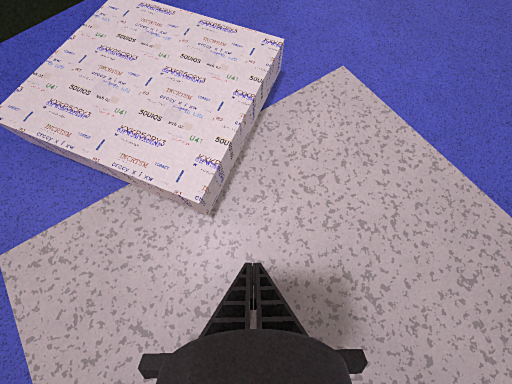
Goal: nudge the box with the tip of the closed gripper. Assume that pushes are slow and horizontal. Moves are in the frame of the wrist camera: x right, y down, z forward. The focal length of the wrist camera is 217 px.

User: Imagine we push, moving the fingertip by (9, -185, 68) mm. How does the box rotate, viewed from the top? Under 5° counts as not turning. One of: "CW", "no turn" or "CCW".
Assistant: CCW
